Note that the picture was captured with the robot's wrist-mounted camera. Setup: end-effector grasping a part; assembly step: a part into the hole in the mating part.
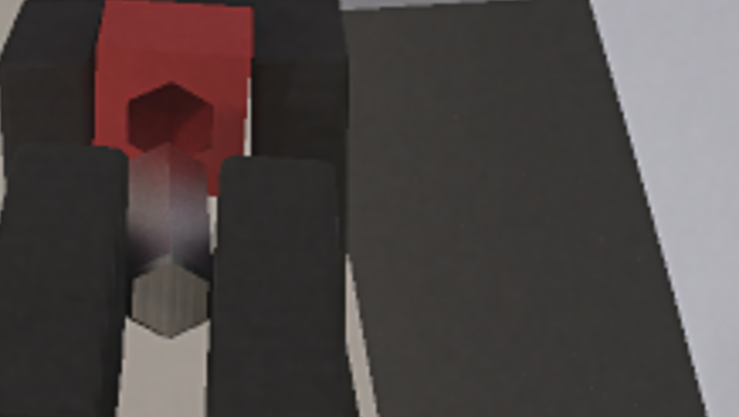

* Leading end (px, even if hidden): (165, 179)
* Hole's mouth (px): (170, 124)
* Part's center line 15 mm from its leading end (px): (168, 248)
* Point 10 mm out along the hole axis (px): (164, 176)
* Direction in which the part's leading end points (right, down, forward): [-0.13, -0.45, 0.88]
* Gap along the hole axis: 8 mm
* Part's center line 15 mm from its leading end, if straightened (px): (157, 267)
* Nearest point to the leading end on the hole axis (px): (166, 163)
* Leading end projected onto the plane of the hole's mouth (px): (169, 140)
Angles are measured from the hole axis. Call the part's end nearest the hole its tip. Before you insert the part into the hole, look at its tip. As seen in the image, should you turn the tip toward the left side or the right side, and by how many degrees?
The right side, 3.2 degrees
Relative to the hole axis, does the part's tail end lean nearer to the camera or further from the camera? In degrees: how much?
8.2° nearer
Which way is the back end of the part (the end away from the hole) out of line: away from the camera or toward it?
Toward it
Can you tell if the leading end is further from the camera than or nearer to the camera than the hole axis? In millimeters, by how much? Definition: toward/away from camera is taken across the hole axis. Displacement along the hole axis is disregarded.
2 mm further
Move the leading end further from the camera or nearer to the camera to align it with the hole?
Nearer
